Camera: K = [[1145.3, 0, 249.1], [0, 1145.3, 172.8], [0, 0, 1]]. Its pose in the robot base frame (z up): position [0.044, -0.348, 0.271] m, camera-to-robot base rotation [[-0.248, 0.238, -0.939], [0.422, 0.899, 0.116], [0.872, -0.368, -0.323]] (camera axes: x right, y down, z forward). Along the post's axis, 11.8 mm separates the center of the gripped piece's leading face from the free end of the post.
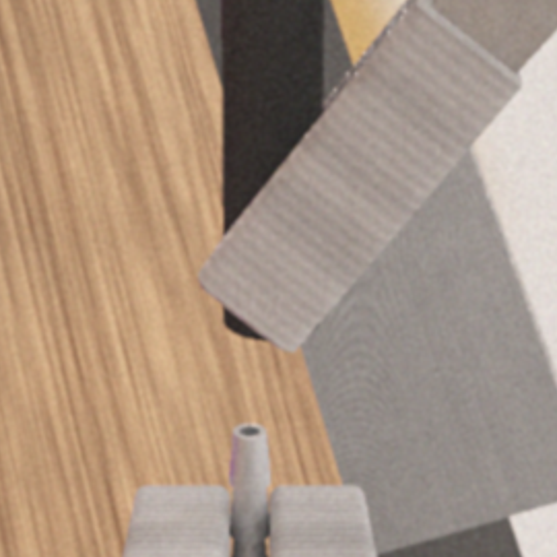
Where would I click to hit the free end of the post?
(249, 431)
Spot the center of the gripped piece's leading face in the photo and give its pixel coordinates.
(271, 323)
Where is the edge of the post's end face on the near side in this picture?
(249, 439)
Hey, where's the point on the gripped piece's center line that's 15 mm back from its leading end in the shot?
(272, 171)
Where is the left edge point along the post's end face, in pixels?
(233, 431)
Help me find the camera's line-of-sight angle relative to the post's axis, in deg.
63.1
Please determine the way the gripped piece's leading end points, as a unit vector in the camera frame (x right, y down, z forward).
[0.00, 0.97, 0.25]
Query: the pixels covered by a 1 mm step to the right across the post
10.1
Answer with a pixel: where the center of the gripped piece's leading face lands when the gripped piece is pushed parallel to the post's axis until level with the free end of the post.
(270, 436)
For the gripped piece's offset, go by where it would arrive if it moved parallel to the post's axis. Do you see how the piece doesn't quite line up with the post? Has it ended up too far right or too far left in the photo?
It's ended up too far right.
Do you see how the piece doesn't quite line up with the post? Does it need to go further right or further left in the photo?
It needs to go further left.
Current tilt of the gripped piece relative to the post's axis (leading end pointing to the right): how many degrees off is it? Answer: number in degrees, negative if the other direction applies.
0.0
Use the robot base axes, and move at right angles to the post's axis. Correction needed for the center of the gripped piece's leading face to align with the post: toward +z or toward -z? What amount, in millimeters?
2.0 mm -z
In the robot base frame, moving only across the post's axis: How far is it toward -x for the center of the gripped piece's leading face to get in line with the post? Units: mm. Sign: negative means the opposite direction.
0.6
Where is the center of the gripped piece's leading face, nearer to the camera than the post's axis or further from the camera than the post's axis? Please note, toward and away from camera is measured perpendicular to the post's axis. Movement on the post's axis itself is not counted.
Nearer
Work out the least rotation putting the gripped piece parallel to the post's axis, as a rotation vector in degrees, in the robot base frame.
[0, 0, 0]
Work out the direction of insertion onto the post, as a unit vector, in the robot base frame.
[0.00, 0.90, -0.44]
